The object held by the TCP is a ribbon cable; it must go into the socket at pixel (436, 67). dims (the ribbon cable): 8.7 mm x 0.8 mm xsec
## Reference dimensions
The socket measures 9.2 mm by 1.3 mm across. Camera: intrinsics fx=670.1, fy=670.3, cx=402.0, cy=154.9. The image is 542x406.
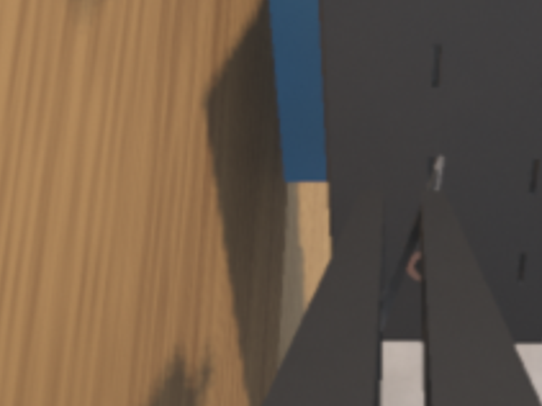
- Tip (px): (439, 174)
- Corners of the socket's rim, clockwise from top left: (433, 46), (440, 46), (438, 87), (432, 87)
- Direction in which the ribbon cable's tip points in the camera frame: [0.29, -0.57, 0.77]
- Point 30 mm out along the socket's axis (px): (442, 136)
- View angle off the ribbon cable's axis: 40°
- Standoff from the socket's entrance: 21.4 mm
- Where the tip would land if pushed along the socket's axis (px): (435, 122)
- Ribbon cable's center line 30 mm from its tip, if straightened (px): (446, 278)
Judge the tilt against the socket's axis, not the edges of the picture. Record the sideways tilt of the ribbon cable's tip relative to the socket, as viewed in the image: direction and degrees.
Right, 17°
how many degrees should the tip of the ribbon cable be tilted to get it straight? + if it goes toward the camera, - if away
-4°
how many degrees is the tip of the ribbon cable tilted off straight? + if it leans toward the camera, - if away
+4°
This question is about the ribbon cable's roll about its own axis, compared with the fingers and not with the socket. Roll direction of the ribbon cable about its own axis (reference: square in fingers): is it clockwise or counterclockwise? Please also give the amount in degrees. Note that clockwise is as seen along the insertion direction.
Clockwise, 5°
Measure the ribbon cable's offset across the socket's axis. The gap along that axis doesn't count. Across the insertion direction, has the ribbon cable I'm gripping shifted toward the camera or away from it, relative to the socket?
It has shifted away from the camera.
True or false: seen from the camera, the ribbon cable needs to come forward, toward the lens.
True
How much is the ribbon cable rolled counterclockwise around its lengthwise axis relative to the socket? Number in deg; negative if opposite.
-5
